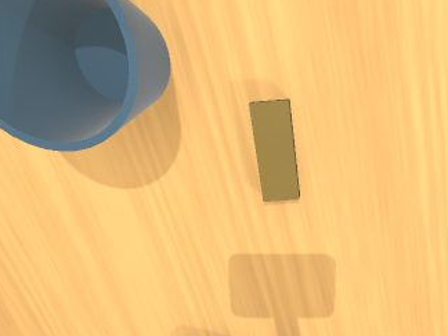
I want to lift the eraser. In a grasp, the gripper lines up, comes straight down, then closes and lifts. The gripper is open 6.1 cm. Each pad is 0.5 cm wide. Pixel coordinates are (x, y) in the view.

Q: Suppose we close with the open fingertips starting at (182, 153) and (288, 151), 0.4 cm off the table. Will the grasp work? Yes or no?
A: No
